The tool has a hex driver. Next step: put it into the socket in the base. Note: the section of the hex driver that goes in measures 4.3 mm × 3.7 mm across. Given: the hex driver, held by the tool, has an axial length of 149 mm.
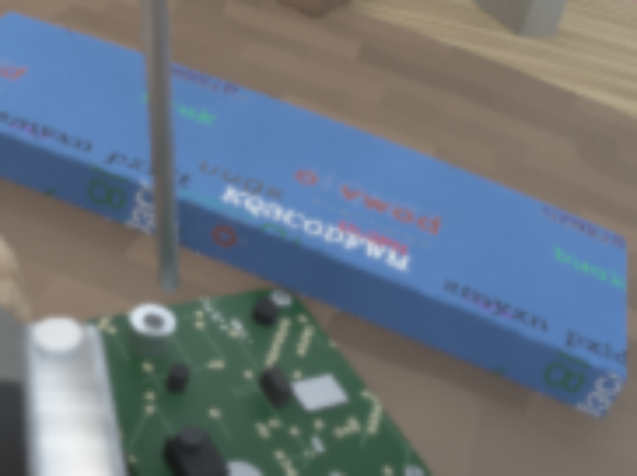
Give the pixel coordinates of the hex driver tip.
(168, 285)
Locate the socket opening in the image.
(153, 320)
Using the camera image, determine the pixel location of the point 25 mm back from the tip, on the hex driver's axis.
(164, 194)
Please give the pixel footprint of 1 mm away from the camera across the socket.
3.3
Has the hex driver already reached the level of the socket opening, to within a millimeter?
no
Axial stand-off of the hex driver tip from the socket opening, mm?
5.5 mm
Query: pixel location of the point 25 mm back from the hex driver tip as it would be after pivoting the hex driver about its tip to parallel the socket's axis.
(193, 180)
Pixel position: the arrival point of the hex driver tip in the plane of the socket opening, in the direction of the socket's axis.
(163, 306)
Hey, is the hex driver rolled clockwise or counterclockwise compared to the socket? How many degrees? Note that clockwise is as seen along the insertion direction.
Hard to tell from this view: probably between 46° clockwise and 11° counterclockwise. A closer look or another angle would help.
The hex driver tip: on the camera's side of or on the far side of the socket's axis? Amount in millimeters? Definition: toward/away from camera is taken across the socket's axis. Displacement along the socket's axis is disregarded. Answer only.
4.8 mm to the far side
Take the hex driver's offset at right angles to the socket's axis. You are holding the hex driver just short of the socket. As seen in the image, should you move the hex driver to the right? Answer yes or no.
No
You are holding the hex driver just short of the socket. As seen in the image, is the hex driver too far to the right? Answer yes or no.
Yes
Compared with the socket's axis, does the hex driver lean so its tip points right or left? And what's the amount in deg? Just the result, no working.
10° right
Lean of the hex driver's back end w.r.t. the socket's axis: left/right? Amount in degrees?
10° left
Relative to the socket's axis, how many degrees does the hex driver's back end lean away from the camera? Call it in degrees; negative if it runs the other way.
-12
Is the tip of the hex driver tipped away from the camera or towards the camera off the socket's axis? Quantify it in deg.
12° away
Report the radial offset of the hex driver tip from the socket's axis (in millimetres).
5.0
